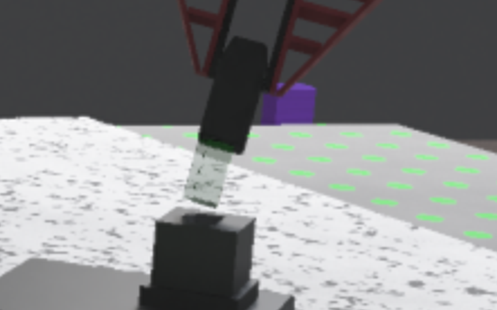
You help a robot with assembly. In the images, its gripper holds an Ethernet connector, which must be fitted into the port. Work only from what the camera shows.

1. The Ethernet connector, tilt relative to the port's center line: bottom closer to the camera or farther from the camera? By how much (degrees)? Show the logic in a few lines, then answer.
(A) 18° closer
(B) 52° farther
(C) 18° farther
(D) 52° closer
If it were straight, the Ethernet connector would be seen about 79° from end-on
It's seen about 97° from end-on
Its top leans 97 - 79 = 18° farther from the camera, so its bottom points closer to the camera
Answer: A

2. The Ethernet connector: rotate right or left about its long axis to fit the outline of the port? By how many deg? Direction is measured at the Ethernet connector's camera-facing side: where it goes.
11° left

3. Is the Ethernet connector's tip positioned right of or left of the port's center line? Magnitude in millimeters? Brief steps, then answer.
Bottom at (204, 202), port at (206, 218)
Gap along the axis ≈ 3.3 mm
Pushed straight in, it lands at (203, 215)
Its miss has a component of 3.7 px left
Scale that way ≈ 4.08 px/mm
Offset = 3.7 / 4.08 = 0.9 mm
Answer: 0.9 mm left

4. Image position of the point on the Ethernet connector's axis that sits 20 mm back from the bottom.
(226, 126)

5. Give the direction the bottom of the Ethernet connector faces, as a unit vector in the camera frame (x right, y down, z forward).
[-0.29, 0.95, -0.14]

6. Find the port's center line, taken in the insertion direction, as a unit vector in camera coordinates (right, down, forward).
[-0.07, 0.99, 0.15]

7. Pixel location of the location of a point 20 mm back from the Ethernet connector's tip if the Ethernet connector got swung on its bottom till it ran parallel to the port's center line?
(211, 123)
